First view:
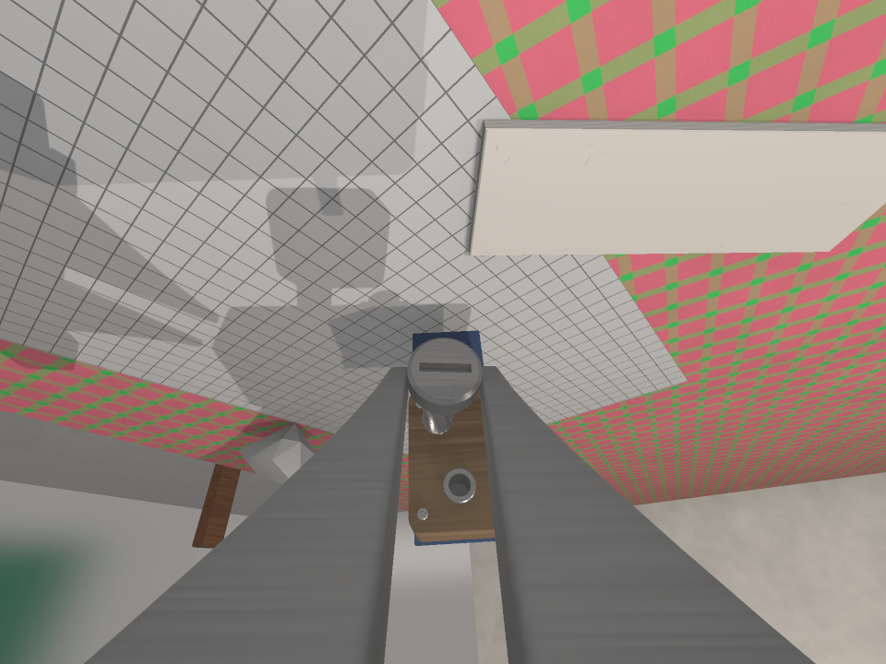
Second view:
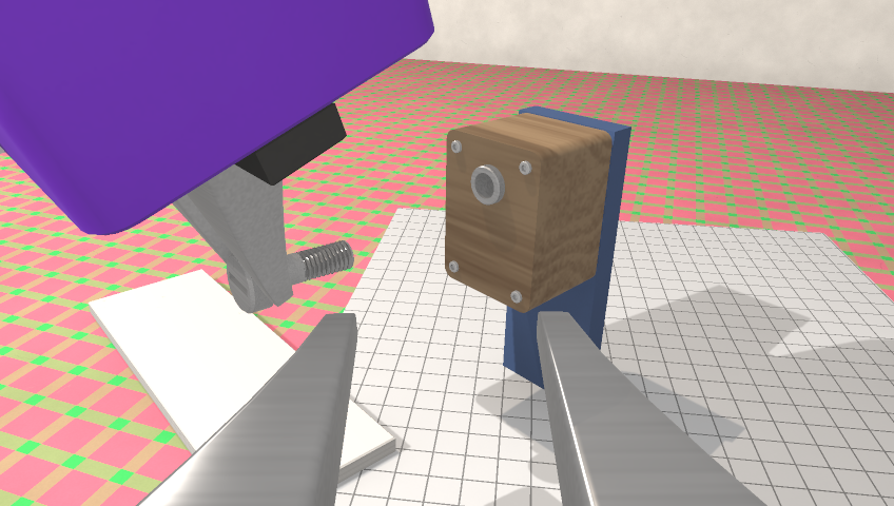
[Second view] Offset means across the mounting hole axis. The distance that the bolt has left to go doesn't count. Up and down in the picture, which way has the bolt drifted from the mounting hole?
Down

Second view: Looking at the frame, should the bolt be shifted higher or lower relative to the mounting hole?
Higher

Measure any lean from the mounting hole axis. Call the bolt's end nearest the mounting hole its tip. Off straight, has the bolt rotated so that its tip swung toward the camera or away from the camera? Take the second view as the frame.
Toward the camera

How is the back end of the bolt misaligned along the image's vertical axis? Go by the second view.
Tilted up

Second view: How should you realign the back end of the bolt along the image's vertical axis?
Tilt it down

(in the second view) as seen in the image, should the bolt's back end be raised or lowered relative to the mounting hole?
it should be lowered.

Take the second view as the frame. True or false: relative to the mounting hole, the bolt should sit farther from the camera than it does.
True

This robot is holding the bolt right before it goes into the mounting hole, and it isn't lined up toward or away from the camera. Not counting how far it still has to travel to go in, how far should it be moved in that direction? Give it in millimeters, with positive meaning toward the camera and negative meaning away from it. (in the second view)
-5 mm
